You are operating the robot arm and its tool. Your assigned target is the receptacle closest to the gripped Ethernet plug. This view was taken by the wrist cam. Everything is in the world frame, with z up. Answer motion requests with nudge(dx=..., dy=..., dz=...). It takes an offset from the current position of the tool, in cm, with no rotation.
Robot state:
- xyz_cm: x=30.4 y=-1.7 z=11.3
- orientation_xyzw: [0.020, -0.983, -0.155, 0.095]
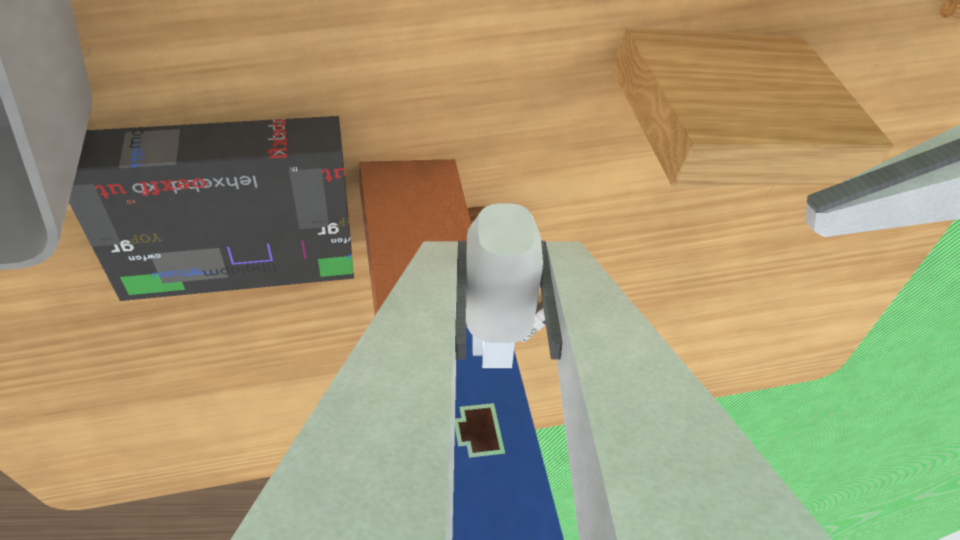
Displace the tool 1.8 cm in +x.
nudge(dx=1.8, dy=0.0, dz=0.0)
